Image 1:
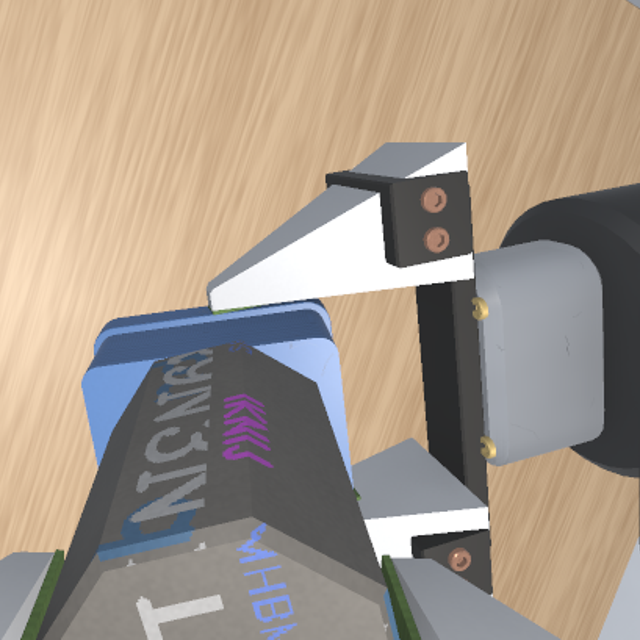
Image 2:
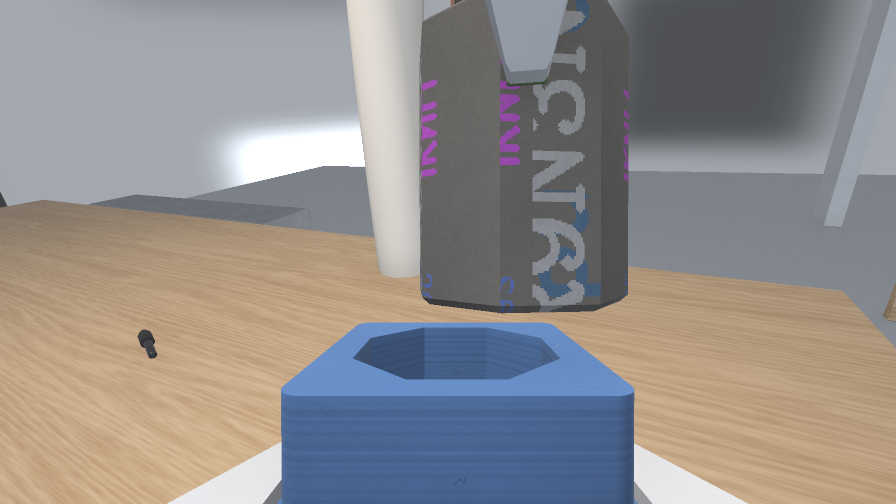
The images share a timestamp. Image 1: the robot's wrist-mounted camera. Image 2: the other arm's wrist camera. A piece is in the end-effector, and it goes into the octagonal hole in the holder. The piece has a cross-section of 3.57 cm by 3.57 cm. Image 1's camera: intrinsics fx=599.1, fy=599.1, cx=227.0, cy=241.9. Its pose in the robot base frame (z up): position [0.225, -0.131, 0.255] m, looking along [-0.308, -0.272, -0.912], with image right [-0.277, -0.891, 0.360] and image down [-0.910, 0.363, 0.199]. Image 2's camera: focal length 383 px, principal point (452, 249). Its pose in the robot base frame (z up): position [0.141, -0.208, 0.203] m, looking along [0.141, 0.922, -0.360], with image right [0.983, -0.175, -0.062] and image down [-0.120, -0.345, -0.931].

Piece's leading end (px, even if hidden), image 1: (224, 442)
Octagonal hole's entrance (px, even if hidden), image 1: (224, 469)
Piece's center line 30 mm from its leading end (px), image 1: (223, 570)
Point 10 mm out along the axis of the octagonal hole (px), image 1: (224, 501)
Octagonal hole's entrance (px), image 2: (456, 347)
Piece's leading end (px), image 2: (516, 297)
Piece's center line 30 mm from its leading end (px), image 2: (516, 137)
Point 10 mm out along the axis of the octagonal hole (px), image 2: (456, 295)
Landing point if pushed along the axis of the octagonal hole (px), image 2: (516, 349)
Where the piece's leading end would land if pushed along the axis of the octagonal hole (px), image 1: (224, 415)
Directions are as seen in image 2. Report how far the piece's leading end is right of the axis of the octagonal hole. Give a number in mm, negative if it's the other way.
11.3
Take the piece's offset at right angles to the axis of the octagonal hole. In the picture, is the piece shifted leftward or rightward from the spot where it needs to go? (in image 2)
It's shifted rightward.
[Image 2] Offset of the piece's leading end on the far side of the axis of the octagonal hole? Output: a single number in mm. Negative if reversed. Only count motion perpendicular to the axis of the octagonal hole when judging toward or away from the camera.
-0.5
